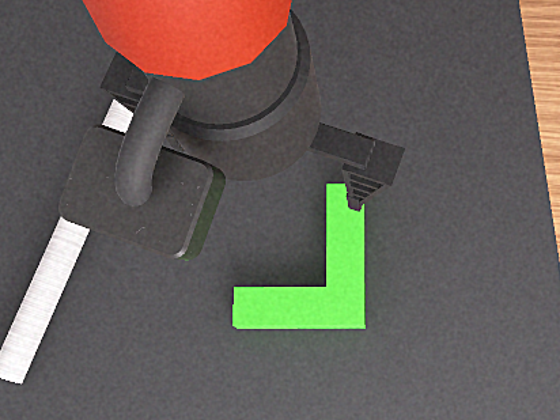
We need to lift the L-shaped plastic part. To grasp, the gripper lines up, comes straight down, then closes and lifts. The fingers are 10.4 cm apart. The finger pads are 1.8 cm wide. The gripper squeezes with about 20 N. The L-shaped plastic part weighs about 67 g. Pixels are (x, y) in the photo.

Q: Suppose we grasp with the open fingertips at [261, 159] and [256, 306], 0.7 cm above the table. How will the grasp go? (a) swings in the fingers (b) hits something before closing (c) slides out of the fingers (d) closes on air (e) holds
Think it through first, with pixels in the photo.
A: Way in: a finger hits the L-shaped plastic part at [238, 306].
Answer: b
